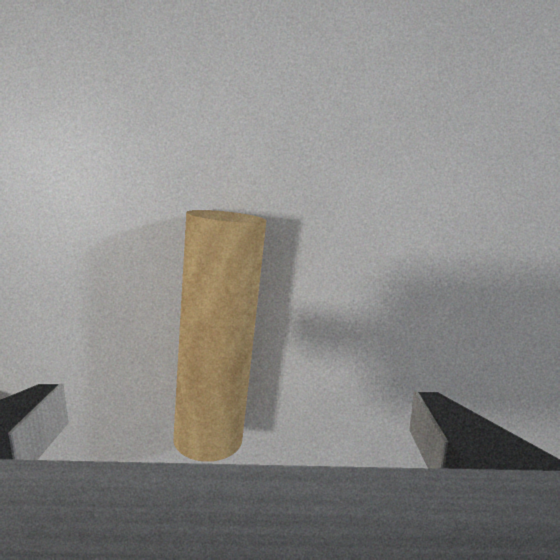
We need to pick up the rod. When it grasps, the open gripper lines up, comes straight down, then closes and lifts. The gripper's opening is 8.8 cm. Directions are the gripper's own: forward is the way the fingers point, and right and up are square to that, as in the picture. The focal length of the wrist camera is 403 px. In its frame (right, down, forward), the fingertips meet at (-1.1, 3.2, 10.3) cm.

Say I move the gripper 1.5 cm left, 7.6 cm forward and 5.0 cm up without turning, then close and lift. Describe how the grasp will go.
The fingers miss it, and close on air.

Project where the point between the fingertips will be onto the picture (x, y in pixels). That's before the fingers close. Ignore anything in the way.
(219, 189)
